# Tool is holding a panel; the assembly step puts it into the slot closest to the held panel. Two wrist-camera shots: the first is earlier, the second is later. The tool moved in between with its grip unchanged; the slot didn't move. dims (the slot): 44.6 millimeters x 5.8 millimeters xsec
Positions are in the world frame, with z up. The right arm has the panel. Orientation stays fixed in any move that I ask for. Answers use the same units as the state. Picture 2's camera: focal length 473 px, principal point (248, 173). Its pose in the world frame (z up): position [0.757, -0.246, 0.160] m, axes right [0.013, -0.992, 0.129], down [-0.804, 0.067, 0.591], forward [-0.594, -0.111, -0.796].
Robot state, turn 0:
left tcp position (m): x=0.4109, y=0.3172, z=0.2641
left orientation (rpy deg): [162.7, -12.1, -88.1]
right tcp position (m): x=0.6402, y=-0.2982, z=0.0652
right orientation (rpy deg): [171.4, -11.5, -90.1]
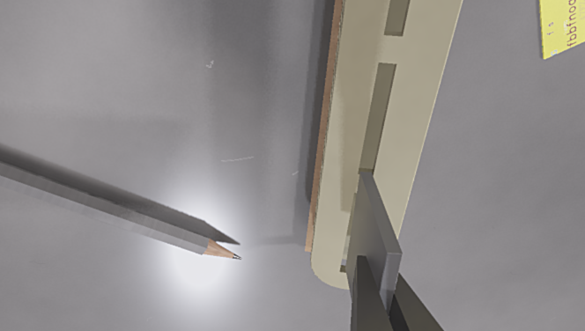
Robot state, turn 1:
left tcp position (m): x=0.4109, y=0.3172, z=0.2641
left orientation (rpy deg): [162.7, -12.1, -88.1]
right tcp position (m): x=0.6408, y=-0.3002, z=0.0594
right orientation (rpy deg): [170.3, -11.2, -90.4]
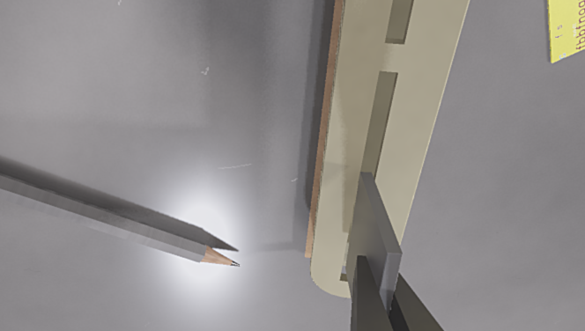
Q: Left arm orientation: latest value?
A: [162.7, -12.1, -88.1]
